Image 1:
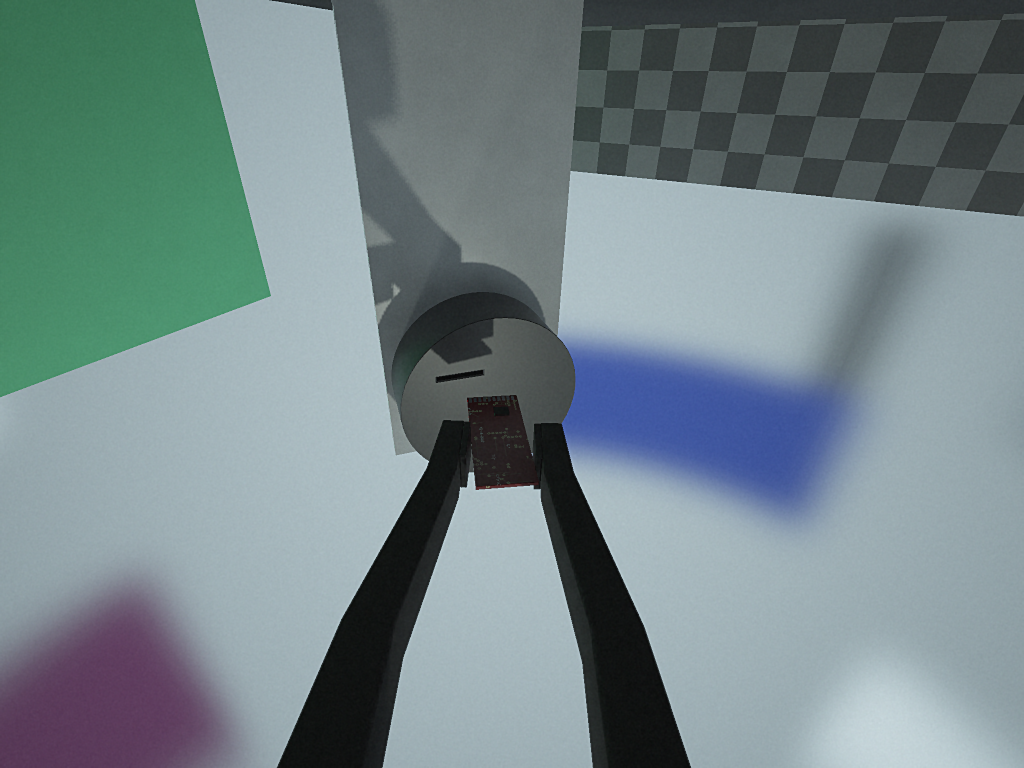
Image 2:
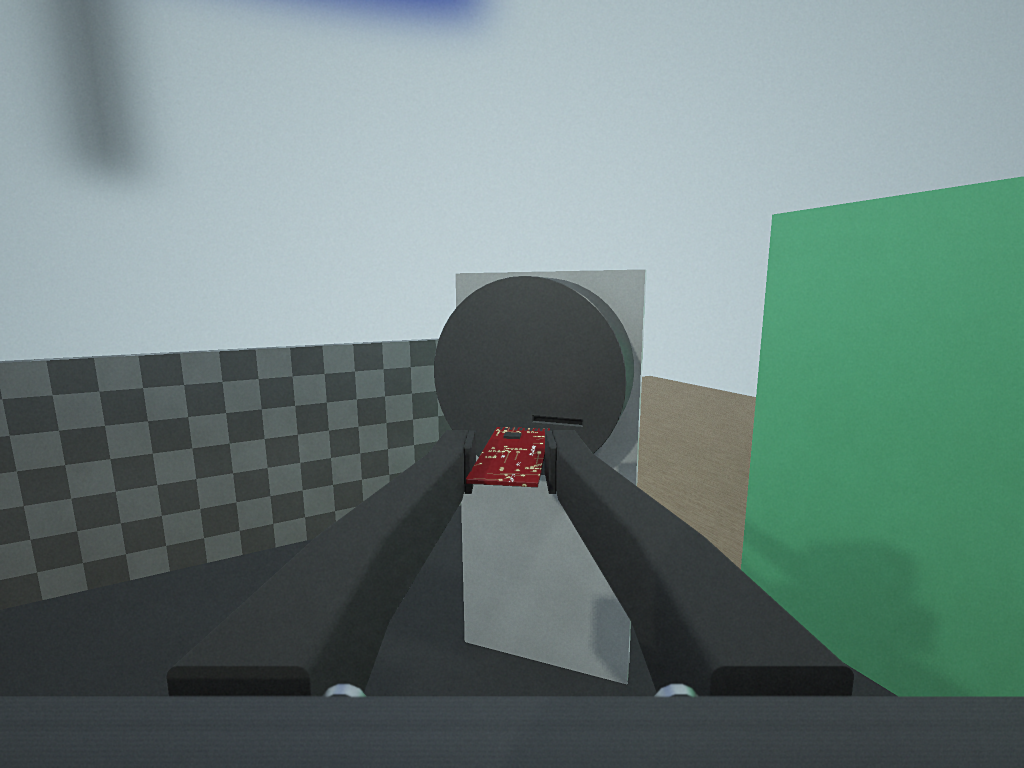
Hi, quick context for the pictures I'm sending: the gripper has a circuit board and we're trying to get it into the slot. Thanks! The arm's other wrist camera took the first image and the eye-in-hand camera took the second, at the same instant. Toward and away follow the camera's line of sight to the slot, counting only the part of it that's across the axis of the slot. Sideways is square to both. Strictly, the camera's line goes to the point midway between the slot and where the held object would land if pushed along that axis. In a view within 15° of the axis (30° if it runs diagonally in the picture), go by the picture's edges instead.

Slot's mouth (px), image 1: (460, 376)
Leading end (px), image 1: (491, 397)
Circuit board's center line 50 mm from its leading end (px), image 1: (505, 477)
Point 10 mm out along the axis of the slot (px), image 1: (466, 387)
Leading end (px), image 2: (523, 429)
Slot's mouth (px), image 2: (557, 420)
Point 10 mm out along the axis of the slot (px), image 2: (551, 426)
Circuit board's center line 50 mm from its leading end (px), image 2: (503, 477)
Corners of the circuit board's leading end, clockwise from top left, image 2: (497, 426), (549, 428), (549, 432), (497, 430)
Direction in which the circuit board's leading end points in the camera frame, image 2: [0.14, -0.19, 0.97]
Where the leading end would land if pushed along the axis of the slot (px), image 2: (537, 417)
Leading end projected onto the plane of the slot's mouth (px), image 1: (479, 374)

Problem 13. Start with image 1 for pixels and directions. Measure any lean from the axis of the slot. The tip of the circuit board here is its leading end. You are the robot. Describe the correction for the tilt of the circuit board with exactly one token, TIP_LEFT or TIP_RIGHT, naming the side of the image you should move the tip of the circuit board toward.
TIP_LEFT

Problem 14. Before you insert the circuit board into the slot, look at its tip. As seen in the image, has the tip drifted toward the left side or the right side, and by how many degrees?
The right side, 11 degrees

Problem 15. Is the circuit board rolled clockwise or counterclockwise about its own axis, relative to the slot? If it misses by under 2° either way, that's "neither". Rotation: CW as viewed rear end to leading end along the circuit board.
neither

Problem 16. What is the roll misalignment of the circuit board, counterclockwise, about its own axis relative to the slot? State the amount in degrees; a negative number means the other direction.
0

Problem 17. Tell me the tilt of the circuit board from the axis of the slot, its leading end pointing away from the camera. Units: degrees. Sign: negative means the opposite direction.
5

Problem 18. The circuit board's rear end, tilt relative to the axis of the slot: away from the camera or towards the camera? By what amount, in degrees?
Towards, 5°

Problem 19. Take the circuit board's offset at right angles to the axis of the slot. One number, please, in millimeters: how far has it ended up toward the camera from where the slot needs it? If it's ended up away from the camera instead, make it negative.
-4.0 mm

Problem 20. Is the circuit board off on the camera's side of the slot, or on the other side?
the other side

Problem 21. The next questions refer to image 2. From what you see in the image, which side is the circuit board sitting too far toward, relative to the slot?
The left

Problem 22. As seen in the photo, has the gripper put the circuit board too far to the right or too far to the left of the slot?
It has put it too far to the left.
